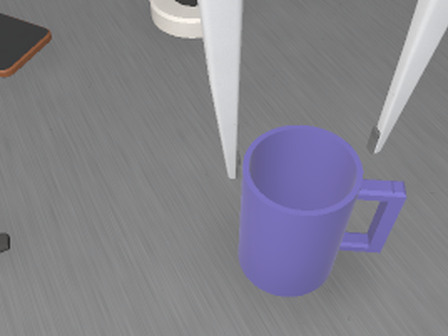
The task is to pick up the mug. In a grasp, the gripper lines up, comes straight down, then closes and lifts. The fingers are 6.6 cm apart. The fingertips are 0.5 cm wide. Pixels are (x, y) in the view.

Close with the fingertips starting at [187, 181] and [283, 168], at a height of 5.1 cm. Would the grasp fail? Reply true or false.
true
